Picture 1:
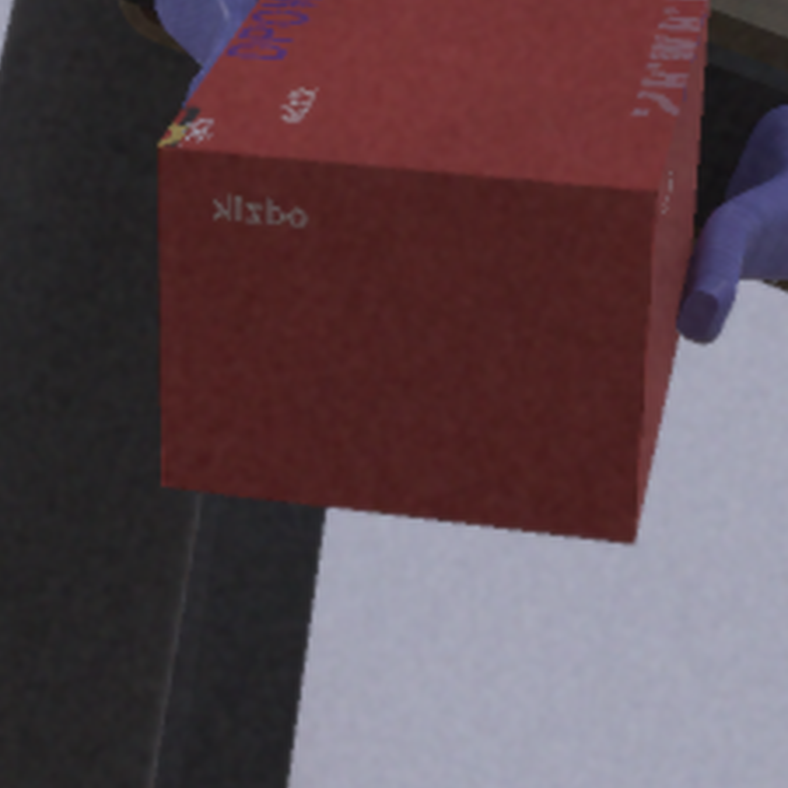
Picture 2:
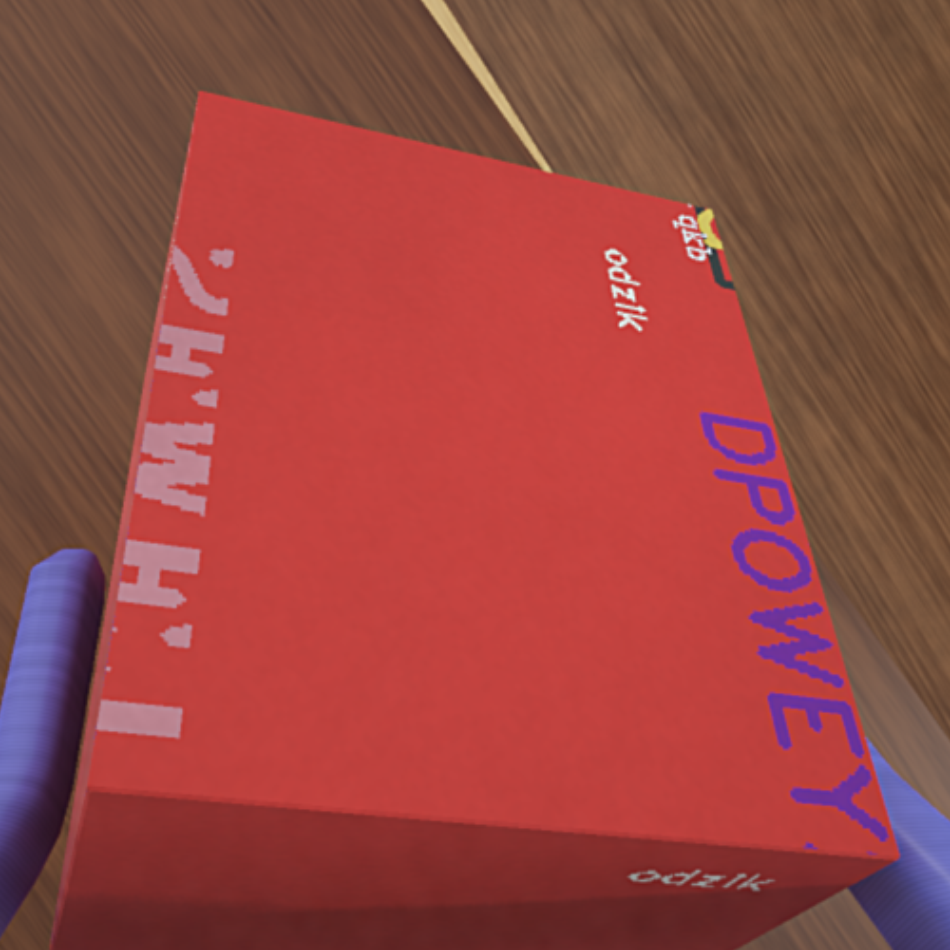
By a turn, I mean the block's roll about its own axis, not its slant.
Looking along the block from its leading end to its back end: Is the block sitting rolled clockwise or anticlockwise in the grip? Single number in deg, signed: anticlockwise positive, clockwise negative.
18.1
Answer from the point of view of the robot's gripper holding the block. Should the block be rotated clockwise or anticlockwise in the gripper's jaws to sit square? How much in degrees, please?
18.1° anticlockwise
